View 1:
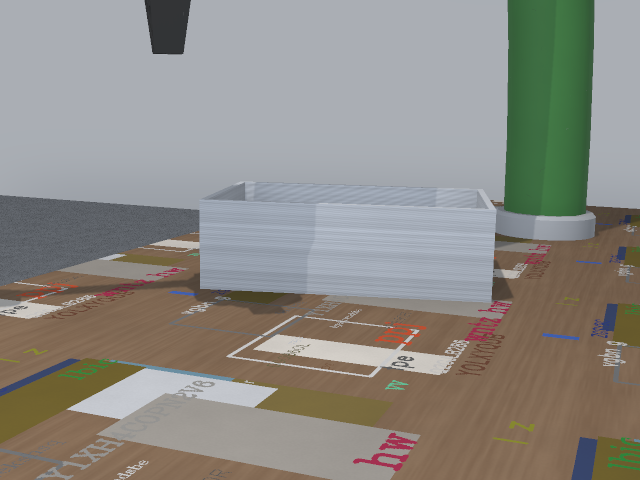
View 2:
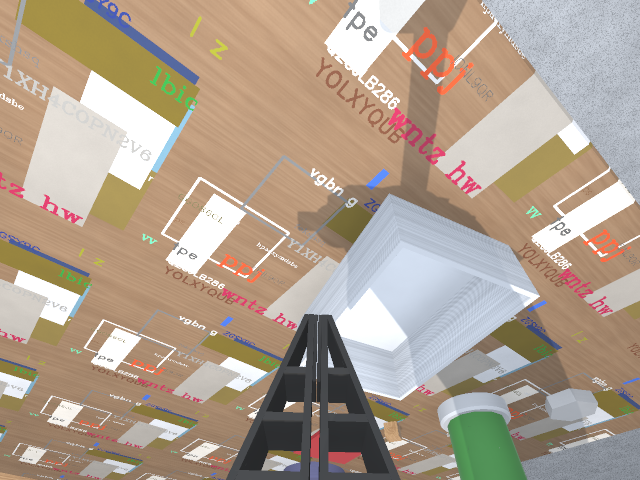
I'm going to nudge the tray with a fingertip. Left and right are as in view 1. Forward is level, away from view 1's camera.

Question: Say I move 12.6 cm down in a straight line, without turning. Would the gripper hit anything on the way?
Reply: No
